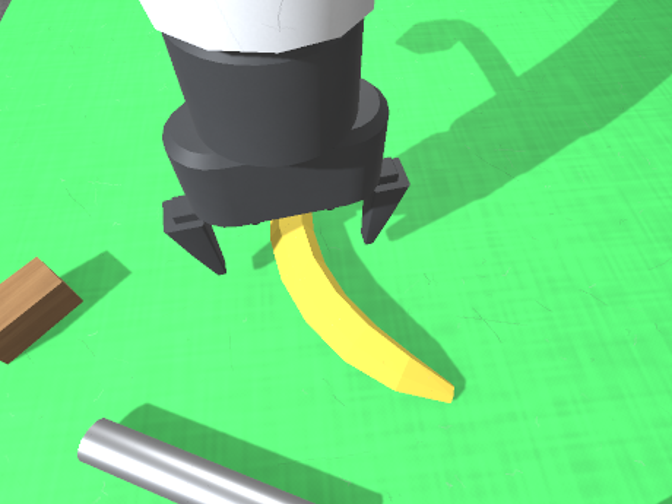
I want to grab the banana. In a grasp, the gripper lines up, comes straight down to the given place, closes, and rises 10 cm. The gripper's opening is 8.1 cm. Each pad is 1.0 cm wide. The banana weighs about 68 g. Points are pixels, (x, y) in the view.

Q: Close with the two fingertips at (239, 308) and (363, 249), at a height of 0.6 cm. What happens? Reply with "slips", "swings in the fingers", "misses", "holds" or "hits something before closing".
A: holds
